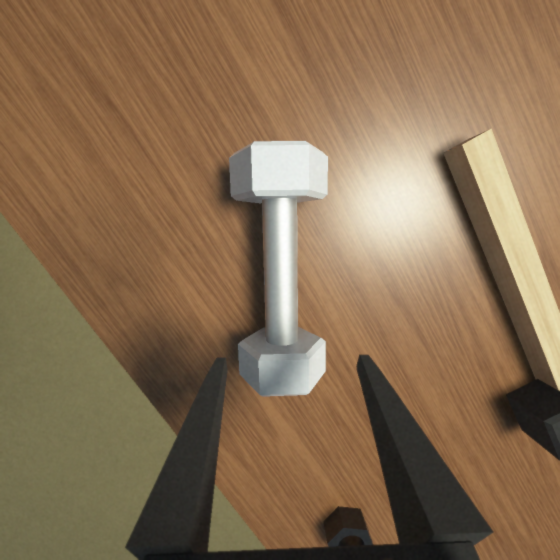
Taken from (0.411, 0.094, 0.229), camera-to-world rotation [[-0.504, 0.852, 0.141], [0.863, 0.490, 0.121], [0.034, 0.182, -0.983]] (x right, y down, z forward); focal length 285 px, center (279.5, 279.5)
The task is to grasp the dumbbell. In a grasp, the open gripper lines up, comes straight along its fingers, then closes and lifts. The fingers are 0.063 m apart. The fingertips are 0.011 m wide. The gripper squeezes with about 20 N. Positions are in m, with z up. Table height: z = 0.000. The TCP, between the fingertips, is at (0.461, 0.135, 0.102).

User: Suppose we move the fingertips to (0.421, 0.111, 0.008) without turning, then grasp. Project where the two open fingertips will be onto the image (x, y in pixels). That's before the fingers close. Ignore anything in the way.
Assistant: (241, 249) and (322, 248)

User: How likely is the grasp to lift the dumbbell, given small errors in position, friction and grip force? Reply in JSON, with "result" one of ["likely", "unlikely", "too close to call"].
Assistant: {"result": "likely"}
